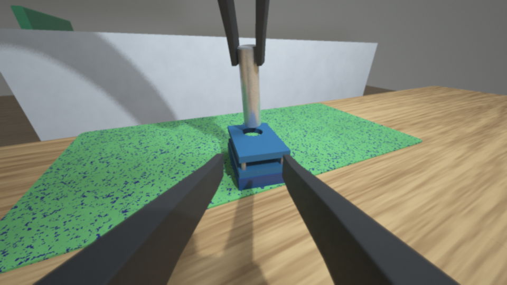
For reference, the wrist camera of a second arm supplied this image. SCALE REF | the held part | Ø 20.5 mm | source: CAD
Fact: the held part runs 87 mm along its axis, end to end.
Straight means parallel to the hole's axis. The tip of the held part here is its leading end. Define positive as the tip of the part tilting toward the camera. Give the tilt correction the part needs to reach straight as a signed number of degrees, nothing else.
8.8
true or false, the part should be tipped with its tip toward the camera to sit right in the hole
true
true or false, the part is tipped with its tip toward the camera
false
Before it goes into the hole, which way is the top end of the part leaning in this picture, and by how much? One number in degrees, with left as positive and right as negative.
3.9°
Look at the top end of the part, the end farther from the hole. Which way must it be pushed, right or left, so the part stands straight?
Right
